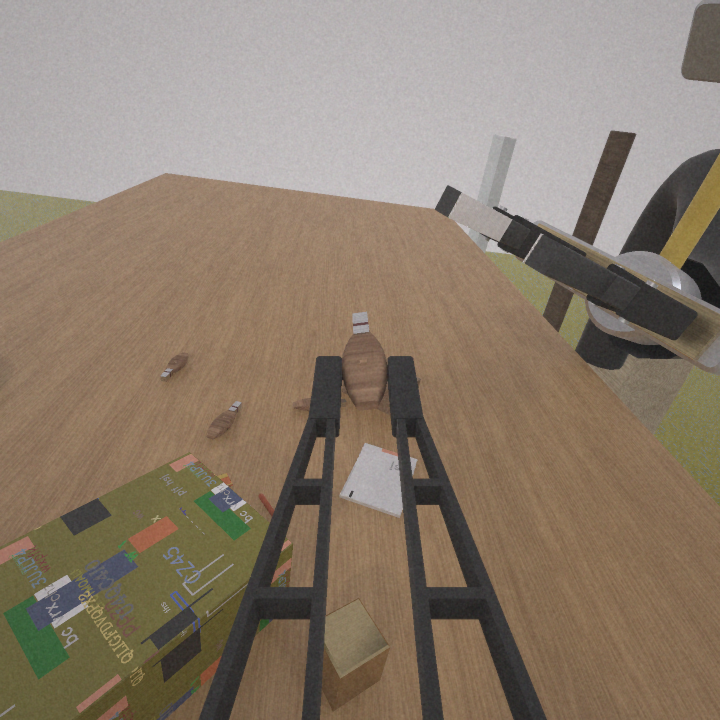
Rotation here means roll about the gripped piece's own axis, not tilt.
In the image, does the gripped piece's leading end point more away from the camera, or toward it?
Away

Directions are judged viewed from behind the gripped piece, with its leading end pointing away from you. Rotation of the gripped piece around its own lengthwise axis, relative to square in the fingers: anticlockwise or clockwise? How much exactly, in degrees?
Anticlockwise, 7°

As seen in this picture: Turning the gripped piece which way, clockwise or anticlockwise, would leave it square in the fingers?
Clockwise
